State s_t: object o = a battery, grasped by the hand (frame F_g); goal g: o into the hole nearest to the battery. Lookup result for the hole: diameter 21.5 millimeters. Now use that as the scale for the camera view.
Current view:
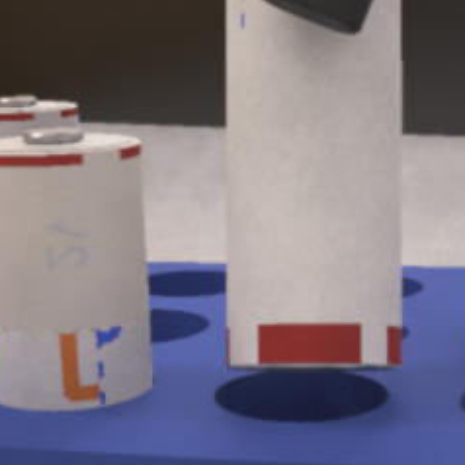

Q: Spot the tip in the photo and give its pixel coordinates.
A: (313, 369)

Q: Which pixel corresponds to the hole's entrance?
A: (300, 393)

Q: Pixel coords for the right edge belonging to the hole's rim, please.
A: (388, 392)

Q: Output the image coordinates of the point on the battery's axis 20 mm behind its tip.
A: (313, 203)

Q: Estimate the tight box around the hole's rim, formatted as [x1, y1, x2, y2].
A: [214, 368, 388, 422]

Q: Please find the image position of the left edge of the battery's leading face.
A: (226, 369)

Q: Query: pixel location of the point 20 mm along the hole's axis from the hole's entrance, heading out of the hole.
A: (298, 232)

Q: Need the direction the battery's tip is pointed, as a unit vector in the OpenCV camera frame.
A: [0.00, 1.00, -0.02]

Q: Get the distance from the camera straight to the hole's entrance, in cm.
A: 14.6 cm

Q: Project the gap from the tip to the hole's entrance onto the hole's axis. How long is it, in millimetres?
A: 4 mm

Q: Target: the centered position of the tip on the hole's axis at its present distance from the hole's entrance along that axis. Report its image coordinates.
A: (300, 364)

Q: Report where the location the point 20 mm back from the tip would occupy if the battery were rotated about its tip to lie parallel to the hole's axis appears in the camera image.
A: (312, 203)

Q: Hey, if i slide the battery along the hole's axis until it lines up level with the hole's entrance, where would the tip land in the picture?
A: (313, 398)

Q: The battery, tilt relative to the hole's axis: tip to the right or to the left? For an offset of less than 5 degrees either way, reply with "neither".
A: neither

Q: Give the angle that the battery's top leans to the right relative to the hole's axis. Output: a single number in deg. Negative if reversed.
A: +1

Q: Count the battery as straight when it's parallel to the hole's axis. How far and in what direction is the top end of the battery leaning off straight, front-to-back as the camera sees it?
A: 18° away from the camera

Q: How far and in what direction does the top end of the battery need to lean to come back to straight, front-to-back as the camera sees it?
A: 18° toward the camera

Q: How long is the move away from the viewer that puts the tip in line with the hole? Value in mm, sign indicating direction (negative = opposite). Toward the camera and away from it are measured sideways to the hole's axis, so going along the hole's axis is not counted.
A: +2

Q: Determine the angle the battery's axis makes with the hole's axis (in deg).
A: 18
